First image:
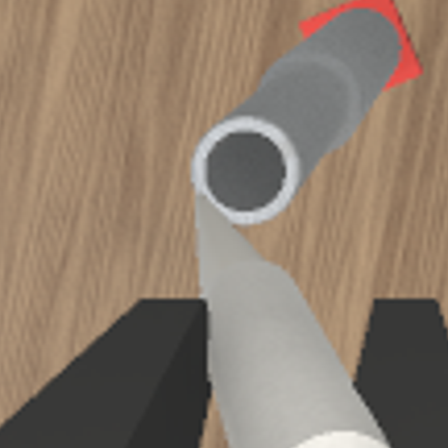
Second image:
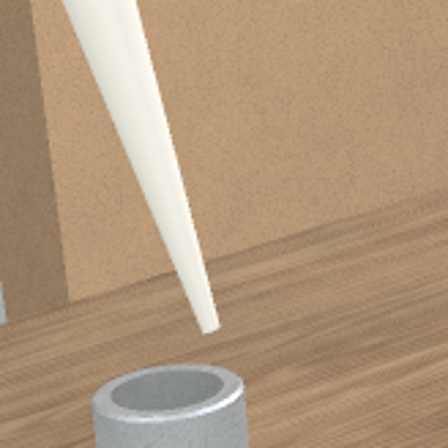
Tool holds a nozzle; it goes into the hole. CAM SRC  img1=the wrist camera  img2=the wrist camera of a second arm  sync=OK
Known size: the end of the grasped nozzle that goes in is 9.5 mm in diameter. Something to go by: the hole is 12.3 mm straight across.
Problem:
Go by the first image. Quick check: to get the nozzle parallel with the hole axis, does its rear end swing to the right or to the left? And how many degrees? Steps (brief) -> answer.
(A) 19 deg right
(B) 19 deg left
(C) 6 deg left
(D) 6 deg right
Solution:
Tip at (200, 199)
50 mm back along its center line: (244, 302)
If it were straight, that would be at (83, 317)
The difference has a component of 154.0 px to the right
At about 9.28 px/mm, that's 154.0 / 9.28 = 16.6 mm
Its rear end leans asin(16.6 / 50) = 19° that way, so its tip points to the left
=> B
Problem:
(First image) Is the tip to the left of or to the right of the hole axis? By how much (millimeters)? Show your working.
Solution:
Tip at (200, 199), hole at (245, 171)
Gap along the axis ≈ 6.6 mm
Pushed straight in, it lands at (211, 188)
Its miss has a component of 33.4 px to the left
Scale that way ≈ 6.63 px/mm
Offset = 33.4 / 6.63 = 5.0 mm
=> Left, 5.0 mm
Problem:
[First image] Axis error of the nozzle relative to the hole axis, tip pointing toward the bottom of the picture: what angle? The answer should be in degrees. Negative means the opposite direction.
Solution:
1
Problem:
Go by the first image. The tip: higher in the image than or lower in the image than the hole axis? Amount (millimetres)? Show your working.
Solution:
Tip at (200, 199), hole at (245, 171)
Gap along the axis ≈ 6.6 mm
Pushed straight in, it lands at (211, 188)
Its miss has a component of 17.7 px toward the bottom of the picture
Scale that way ≈ 6.63 px/mm
Offset = 17.7 / 6.63 = 2.7 mm
=> Lower, 2.7 mm
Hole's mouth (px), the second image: (166, 389)
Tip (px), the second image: (211, 330)
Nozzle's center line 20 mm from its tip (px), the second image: (148, 145)
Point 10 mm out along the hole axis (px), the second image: (157, 300)
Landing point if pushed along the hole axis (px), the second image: (216, 390)
